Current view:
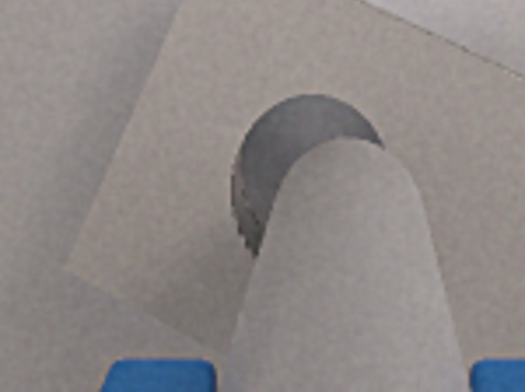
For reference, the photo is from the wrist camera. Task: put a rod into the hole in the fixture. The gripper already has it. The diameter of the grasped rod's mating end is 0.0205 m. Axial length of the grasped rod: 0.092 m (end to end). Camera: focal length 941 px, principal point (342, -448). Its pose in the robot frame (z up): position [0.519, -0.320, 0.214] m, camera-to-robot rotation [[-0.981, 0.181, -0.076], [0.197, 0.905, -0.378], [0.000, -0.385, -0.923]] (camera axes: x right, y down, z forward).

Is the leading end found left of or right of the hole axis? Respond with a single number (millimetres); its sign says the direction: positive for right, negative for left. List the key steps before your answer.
Leading end at (348, 228), hole at (311, 186)
Gap along the axis ≈ 8.8 mm
Pushed straight in, it lands at (347, 211)
Its miss has a component of 36.5 px right
Scale that way ≈ 7.09 px/mm
Offset = 36.5 / 7.09 = 5.1 mm
Answer: 5.1
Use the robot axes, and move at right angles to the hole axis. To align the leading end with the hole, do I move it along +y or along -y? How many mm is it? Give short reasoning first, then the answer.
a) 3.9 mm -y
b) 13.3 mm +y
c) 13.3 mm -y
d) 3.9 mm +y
Move right ≈ -5.2 mm, along [-0.98, 0.20, 0.00]
Move down in the image ≈ -2.9 mm, along [0.20, 0.98, 0.00]
y: -5.2 × 0.2 + -2.9 × 0.98 = -3.9 mm
Answer: a
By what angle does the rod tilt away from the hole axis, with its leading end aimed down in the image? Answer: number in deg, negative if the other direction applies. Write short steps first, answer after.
Leading end at (348, 228)
30 mm back along its center line: (346, 311)
If it were straight, that would be at (349, 309)
The difference has a component of 1.7 px down in the image
At about 12.05 px/mm, that's 1.7 / 12.05 = 0.1 mm
Its back end leans asin(0.1 / 30) = 0° that way
Answer: 0
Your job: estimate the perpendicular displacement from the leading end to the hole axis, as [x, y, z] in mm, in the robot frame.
[4.5, -3.9, 0.0]
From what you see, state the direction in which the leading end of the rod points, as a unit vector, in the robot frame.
[-0.01, 0.00, -1.00]
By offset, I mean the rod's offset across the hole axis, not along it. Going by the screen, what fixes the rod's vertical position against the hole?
Bring it higher
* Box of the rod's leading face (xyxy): [270, 138, 425, 324]
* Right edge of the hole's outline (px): (392, 186)
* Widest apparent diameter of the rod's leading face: 186 px
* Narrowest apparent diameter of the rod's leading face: 155 px
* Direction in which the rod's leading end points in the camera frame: [0.01, 0.38, 0.92]
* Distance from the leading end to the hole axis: 5.9 mm
